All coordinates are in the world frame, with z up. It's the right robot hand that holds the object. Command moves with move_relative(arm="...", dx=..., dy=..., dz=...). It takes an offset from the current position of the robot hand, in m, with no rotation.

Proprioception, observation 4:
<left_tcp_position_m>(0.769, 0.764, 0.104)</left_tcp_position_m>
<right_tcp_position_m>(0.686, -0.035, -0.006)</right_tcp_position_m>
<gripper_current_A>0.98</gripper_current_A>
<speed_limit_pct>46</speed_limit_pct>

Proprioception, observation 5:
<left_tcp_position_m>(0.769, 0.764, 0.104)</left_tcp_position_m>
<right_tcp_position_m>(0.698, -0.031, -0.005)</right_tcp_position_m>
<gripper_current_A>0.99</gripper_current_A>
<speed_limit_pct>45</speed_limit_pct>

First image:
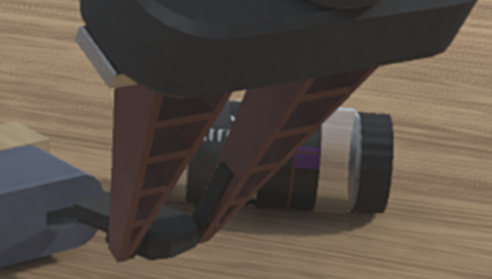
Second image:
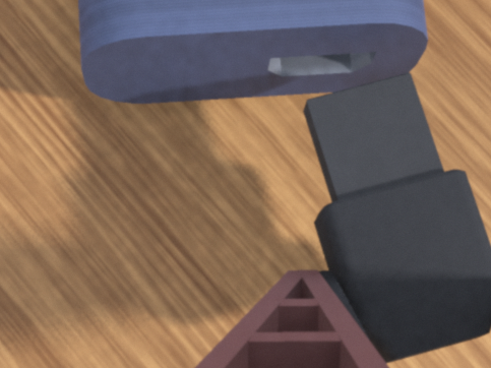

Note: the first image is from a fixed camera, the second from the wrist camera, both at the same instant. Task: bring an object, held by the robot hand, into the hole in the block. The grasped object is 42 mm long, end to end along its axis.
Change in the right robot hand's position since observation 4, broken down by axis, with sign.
(0.012, 0.004, 0.001)
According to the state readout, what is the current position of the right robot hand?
(0.698, -0.031, -0.005)
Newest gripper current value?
0.99 A
